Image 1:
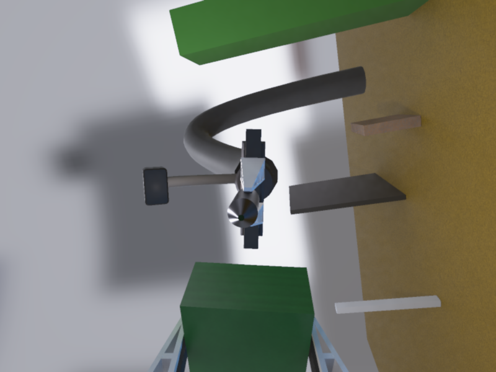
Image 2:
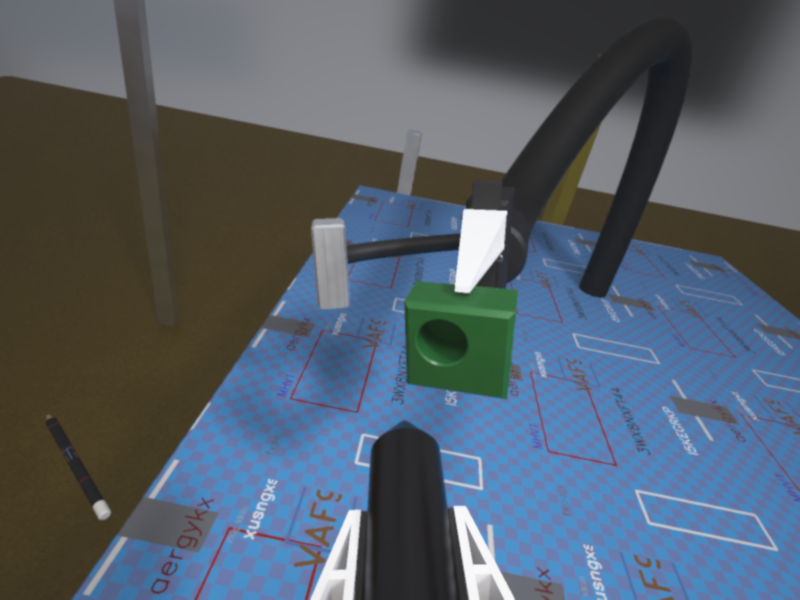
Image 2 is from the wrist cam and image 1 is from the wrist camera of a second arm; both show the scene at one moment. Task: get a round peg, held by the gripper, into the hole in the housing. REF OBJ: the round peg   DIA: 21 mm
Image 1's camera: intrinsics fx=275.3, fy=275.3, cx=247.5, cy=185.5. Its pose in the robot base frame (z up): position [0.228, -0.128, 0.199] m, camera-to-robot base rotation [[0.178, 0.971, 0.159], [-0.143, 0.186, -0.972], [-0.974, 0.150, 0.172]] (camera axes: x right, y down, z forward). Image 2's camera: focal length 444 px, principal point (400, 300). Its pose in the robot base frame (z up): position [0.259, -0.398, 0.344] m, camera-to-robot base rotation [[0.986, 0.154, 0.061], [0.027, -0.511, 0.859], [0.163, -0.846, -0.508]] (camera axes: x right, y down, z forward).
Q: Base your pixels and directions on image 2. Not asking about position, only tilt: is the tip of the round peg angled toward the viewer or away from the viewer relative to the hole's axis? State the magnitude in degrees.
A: away, 6 degrees

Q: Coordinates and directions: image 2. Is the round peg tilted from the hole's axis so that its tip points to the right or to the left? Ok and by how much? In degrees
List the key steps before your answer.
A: Tip at (404, 425)
50 mm back along its center line: (410, 580)
If it were straight, that would be at (343, 573)
The difference has a component of 64.0 px to the right
At about 4.5 px/mm, that's 64.0 / 4.5 = 14.2 mm
Its back end leans asin(14.2 / 50) = 16° that way, so its tip points to the left
So: left, 16 degrees

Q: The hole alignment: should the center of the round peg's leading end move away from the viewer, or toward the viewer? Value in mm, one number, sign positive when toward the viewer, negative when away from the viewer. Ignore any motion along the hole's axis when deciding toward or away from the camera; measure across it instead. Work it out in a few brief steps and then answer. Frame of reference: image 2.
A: Image 2: tip at (404, 425), hole at (441, 343)
Image 1: tip at (241, 217), hole at (240, 290)
Let g be the gap along the axis, d the offset away from image 2's camera, and s the offset to the right in image 2
s ≈ -1.3 mm
In image 2 it looks 29.2 mm out along the axis: 0.56 g + 0.83 d = 29.2
In image 1 it looks -5.3 mm across the axis (right is positive): 0.91 d + 0.41 s = -5.3
Solving: g = 59.9 mm, d = -5.2 mm
So: -5.2

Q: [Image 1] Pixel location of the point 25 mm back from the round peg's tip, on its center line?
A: (244, 209)

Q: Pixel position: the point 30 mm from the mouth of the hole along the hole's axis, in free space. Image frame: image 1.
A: (245, 247)

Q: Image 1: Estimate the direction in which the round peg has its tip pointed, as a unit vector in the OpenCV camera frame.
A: [-0.06, 0.14, -0.99]

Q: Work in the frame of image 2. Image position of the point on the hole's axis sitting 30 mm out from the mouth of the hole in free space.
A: (425, 383)

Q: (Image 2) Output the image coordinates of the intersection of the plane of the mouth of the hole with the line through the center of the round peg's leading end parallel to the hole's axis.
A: (442, 333)

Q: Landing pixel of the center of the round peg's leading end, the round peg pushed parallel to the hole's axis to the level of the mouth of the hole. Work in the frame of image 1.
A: (228, 290)
